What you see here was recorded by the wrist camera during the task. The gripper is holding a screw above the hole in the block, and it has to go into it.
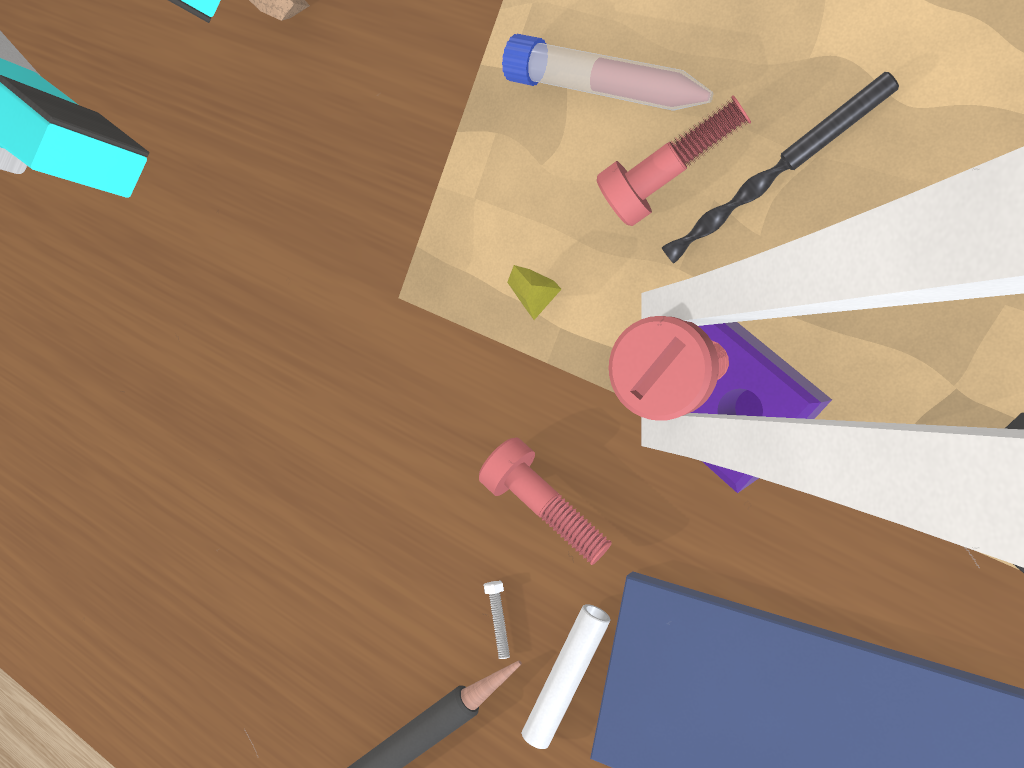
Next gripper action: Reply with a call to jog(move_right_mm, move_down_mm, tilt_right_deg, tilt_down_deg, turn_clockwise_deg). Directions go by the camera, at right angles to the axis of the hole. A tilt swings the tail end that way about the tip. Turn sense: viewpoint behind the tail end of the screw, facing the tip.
jog(3.8, 11.8, 0, -3, 0)
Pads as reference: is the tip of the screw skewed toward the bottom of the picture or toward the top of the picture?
up
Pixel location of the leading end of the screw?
(707, 361)
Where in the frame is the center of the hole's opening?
(739, 410)
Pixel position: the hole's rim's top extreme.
(739, 388)
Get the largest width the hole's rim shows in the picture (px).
45 px
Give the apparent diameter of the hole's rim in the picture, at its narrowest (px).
44 px
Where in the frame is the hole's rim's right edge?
(762, 411)
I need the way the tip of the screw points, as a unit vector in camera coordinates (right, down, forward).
[0.41, -0.05, 0.91]
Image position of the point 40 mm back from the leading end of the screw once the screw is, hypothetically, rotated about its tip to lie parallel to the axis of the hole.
(664, 356)
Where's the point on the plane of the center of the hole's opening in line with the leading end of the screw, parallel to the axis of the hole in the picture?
(724, 363)
